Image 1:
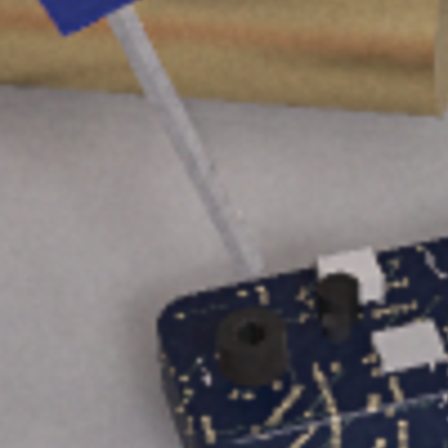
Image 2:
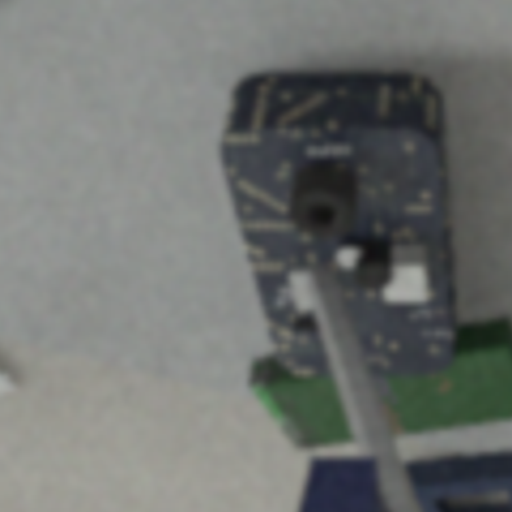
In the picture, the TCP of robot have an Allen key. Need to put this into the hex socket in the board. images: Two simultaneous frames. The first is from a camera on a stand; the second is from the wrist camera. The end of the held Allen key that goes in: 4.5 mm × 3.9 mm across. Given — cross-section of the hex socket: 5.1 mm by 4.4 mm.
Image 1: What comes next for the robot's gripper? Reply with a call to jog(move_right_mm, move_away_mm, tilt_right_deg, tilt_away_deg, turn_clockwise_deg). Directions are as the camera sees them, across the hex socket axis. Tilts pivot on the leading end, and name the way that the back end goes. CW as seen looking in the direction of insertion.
jog(-0.9, -0.7, 21, -14, 0)
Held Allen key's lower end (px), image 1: (253, 271)
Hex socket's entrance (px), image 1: (251, 331)
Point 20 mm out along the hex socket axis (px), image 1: (244, 230)
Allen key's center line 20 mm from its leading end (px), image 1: (196, 162)
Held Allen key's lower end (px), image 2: (319, 276)
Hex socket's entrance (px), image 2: (322, 216)
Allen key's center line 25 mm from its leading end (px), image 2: (351, 371)
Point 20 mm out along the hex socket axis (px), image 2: (308, 319)
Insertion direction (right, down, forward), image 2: [0.01, -0.81, 0.59]
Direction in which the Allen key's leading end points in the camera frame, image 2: [-0.29, -0.55, 0.78]
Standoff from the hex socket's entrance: 11.2 mm
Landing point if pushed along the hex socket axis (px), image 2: (326, 221)
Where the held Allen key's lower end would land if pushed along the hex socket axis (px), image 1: (257, 327)

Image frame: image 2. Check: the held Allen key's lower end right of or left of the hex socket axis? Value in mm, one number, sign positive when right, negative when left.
0.7
